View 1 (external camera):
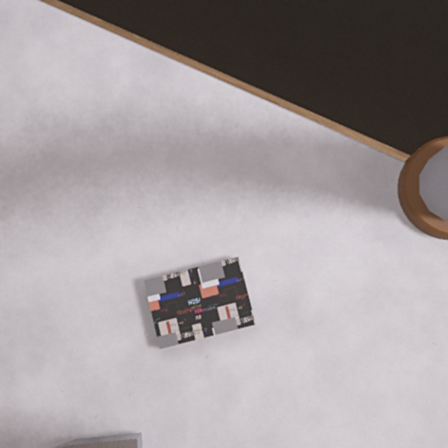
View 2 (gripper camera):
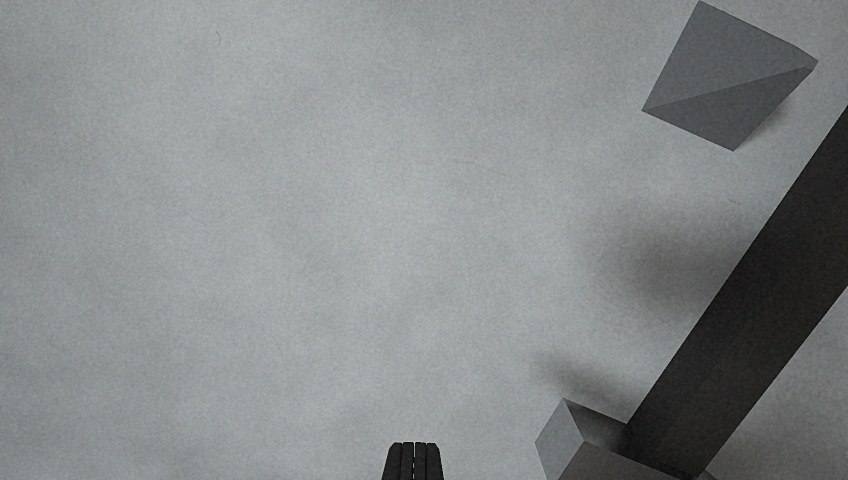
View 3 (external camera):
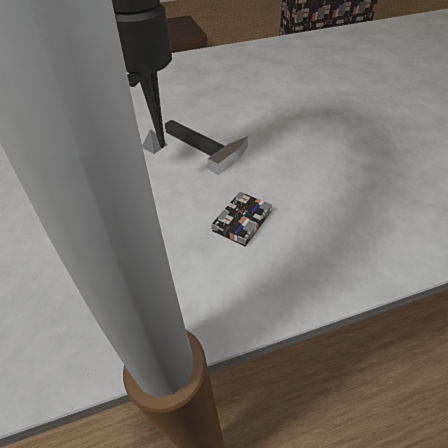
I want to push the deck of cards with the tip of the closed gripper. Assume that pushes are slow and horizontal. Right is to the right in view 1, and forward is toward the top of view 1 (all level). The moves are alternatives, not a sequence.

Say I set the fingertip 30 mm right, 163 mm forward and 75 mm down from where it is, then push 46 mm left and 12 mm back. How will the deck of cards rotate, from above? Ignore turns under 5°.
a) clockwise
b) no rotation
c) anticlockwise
b

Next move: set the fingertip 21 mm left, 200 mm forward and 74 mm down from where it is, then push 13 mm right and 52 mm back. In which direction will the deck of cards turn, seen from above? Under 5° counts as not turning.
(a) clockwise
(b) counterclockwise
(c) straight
a

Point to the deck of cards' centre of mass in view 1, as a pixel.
(200, 302)

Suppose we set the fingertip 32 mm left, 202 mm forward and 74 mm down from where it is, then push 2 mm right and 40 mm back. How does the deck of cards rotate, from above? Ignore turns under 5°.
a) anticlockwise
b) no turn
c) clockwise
b

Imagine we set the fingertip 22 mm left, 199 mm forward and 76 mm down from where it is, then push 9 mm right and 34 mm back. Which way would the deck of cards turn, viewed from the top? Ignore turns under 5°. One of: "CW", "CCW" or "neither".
CW

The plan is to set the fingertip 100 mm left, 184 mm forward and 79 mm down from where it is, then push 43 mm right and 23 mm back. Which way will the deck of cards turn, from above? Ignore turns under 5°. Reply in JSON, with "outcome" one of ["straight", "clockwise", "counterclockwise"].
{"outcome": "counterclockwise"}

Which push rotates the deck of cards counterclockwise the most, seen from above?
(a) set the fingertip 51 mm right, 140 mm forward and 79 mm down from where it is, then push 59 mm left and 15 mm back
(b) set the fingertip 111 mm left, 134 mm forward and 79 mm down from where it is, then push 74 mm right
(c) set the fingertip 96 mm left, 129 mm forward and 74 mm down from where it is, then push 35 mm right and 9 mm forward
(b)

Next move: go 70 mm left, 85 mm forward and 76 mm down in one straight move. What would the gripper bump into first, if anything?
Nothing
